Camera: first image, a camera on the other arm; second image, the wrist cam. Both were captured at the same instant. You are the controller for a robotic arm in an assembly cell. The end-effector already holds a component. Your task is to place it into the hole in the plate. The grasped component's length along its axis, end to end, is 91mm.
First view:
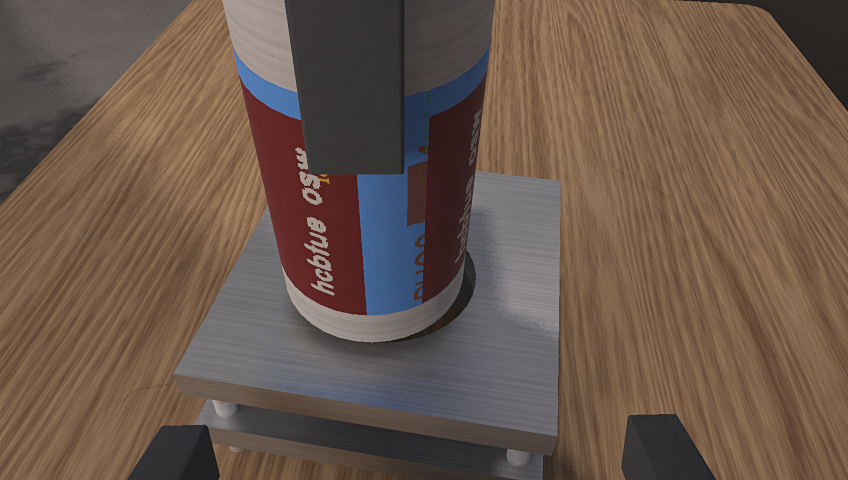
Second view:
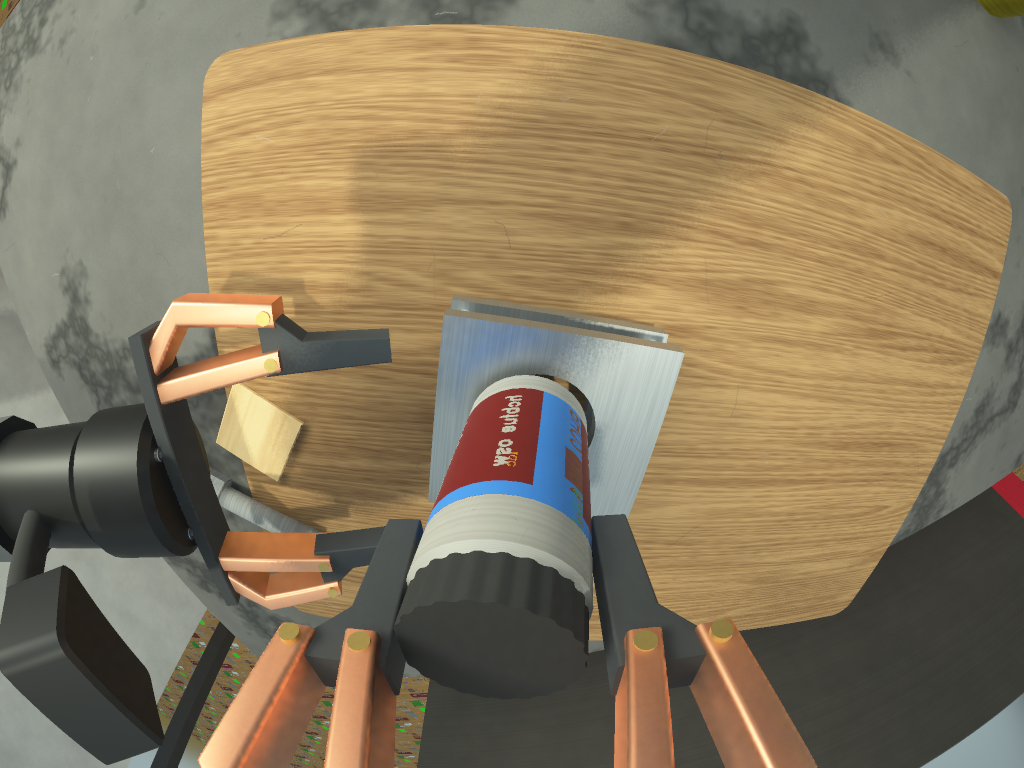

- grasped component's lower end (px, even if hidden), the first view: (375, 272)
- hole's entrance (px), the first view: (388, 272)
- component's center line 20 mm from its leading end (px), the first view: (372, 212)
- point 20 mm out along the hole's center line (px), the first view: (386, 208)
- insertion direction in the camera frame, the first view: [-0.02, 0.74, 0.67]
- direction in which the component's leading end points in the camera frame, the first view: [-0.03, 0.67, 0.74]
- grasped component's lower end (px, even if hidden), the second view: (528, 426)
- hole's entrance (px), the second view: (536, 428)
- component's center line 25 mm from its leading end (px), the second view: (521, 468)
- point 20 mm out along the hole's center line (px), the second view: (538, 460)
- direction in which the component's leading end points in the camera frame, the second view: [0.11, -0.44, 0.89]
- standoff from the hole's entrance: 3.2 mm
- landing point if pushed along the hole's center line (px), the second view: (527, 421)
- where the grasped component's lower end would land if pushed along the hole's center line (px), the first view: (375, 281)

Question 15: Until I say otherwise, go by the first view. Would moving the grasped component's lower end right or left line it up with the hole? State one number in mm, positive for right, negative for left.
3.1

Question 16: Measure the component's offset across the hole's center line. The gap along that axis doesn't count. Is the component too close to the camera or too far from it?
Too close

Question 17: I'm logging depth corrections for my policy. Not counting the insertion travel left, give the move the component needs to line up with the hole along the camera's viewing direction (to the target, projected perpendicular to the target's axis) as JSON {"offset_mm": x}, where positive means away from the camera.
{"offset_mm": 2.9}

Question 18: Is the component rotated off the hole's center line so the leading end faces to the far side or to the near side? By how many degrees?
far side, 6°

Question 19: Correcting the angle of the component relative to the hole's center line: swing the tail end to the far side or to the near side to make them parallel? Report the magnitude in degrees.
far side, 6°

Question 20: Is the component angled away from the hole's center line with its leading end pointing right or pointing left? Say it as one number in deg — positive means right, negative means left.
0

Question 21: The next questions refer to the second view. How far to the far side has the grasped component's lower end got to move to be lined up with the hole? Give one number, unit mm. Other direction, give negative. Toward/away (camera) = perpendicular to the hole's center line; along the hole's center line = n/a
3.0
